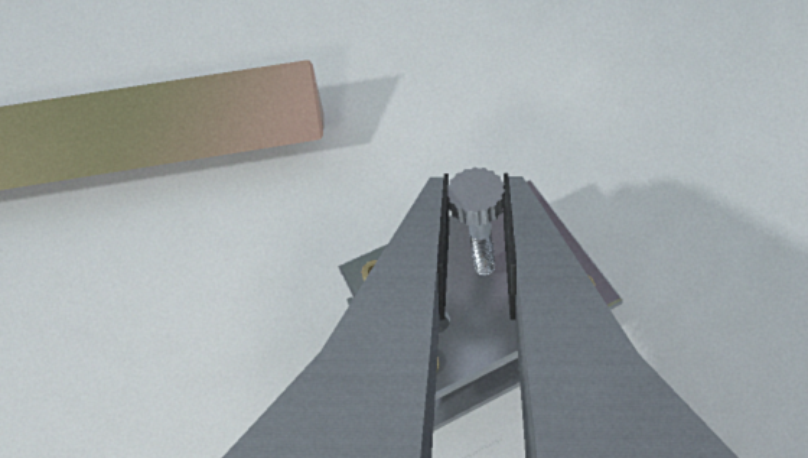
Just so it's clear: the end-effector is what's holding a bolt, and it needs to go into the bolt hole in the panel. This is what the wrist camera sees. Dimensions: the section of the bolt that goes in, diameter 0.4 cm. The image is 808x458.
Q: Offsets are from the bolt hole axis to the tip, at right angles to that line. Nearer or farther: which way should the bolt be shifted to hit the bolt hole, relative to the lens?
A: Nearer
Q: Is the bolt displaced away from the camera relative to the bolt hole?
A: Yes
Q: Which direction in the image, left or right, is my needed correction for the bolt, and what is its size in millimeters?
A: Left, 9 mm
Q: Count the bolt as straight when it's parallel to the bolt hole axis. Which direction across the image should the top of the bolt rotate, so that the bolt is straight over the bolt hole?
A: Right
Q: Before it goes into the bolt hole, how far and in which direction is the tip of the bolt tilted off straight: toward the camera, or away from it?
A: 3° toward the camera
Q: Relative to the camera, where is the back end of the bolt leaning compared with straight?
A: Away from the camera
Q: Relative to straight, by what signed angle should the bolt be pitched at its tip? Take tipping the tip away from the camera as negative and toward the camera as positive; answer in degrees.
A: -3°
